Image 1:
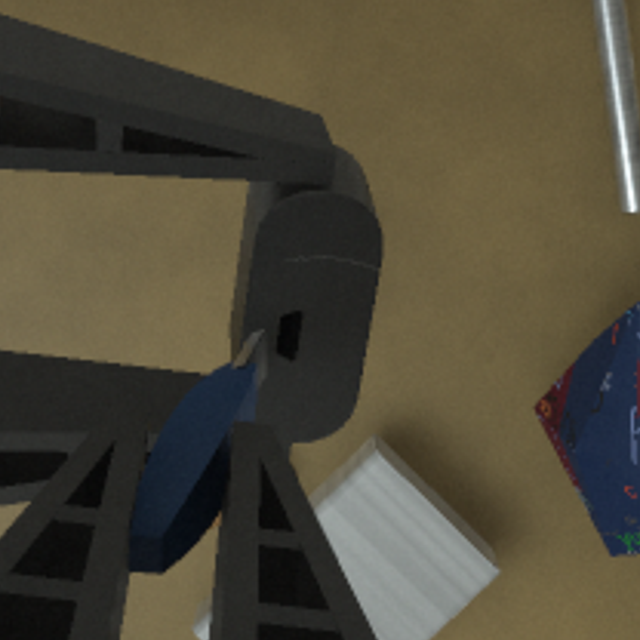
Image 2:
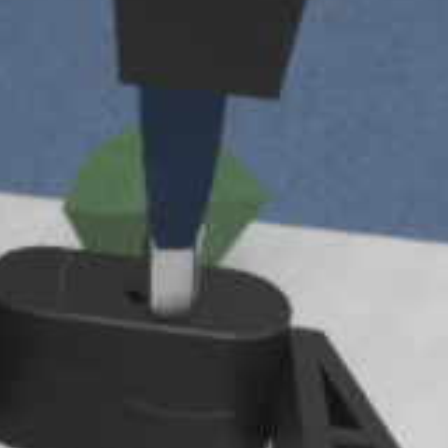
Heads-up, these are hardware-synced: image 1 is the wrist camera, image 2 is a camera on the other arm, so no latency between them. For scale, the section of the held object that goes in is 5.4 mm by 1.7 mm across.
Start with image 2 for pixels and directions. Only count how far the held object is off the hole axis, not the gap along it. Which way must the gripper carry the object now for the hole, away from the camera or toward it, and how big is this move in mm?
Away from the camera, 2.8 mm.
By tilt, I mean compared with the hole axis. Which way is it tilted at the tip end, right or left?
right
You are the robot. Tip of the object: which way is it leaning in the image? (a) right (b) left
a
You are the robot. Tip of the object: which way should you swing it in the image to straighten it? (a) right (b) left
b
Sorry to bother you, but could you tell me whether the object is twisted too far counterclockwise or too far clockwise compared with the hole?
Counterclockwise
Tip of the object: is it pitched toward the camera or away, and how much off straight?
Away, 15°
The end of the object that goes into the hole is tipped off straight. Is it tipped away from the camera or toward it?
away
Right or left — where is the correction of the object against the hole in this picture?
Left
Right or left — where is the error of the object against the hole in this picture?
Right
